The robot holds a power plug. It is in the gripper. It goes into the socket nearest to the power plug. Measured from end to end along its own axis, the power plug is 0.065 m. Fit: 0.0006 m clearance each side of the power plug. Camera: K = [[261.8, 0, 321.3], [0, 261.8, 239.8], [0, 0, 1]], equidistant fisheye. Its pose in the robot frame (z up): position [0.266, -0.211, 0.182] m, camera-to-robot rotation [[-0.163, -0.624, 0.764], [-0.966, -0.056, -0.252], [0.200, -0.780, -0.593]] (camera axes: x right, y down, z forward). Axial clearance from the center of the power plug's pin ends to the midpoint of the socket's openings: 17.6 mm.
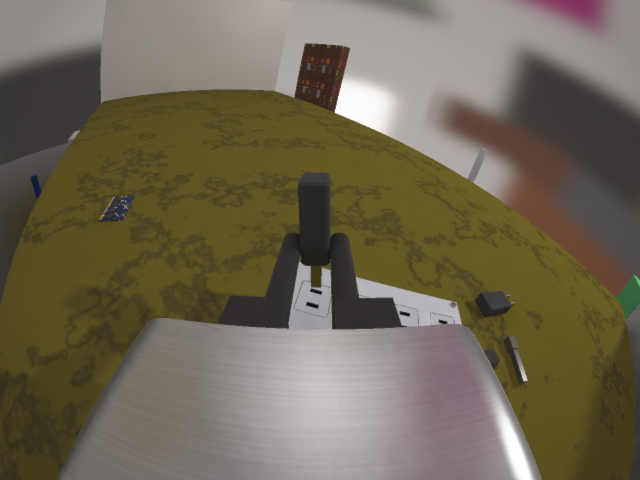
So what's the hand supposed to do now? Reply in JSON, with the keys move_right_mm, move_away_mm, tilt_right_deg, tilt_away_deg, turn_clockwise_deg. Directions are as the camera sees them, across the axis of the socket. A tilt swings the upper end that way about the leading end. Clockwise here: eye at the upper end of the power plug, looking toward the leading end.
{"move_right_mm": 1.6, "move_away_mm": 1.4, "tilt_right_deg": 13, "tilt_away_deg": -9, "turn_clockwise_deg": 8}
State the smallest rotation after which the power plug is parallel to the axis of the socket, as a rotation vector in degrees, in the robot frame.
[9, -13, 0]
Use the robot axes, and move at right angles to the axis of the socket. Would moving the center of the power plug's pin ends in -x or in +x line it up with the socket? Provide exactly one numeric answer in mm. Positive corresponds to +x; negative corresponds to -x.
1
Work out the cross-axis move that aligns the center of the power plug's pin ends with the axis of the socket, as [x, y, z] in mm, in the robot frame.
[0.8, -2.0, 0.0]
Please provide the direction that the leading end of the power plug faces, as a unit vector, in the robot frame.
[-0.23, -0.16, -0.96]
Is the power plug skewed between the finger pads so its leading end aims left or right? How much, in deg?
0.0 degrees
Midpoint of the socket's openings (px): [314, 298]
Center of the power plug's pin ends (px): [316, 281]
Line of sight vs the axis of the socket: 40.9 degrees
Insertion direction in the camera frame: [-0.20, 0.78, 0.59]
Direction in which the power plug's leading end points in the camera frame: [0.00, 0.90, 0.43]
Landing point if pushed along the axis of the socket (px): [311, 299]
